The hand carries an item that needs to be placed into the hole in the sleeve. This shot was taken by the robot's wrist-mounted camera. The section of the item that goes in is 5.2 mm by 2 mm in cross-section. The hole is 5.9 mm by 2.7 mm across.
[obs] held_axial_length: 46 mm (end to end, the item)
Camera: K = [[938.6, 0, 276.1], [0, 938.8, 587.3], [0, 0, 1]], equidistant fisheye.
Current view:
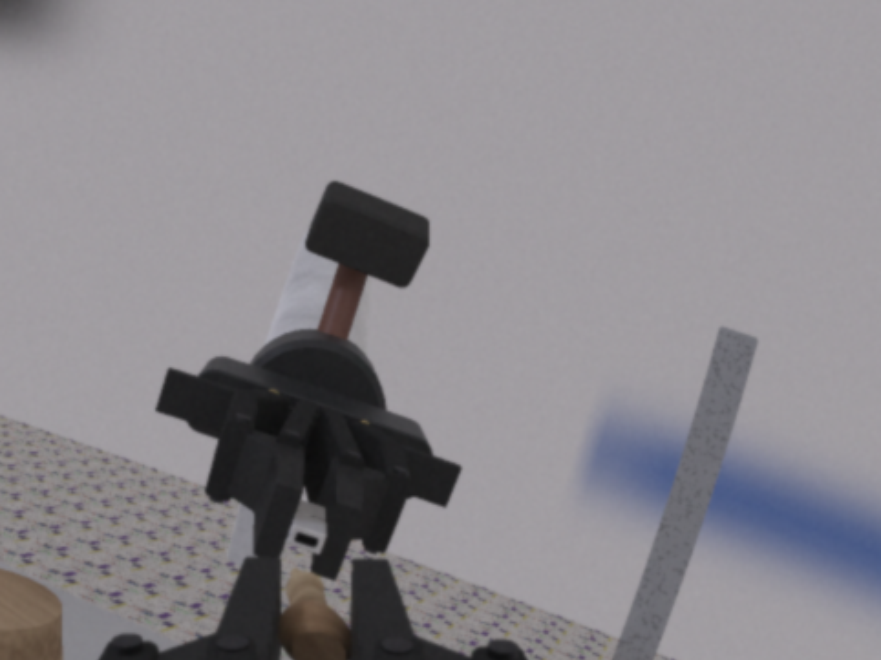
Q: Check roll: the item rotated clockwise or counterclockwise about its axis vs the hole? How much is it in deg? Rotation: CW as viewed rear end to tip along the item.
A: Clockwise, 8°
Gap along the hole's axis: 26 mm
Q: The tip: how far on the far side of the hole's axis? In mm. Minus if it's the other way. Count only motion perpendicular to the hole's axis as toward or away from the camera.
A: -1
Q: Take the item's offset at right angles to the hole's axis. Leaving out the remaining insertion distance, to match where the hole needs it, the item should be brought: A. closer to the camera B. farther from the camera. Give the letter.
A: B
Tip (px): (301, 575)
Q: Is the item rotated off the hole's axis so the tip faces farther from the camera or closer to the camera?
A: Farther
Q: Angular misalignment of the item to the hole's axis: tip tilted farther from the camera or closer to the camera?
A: Farther
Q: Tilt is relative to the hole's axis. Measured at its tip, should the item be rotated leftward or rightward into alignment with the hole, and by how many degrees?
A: Rightward, 4°
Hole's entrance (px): (306, 540)
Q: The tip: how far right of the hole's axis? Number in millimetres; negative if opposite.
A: -1
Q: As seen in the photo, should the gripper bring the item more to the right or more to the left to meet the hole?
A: It should bring it more to the right.
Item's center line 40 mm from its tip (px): (316, 640)
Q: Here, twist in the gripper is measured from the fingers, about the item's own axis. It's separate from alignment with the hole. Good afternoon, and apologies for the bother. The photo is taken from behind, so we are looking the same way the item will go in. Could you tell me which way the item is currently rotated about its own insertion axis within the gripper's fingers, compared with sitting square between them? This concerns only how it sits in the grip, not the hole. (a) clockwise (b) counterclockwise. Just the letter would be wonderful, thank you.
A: a
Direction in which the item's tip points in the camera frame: [-0.04, -0.30, 0.95]
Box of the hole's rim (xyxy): [294, 532, 318, 547]
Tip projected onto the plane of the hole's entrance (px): (303, 536)
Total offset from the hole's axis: 1 mm
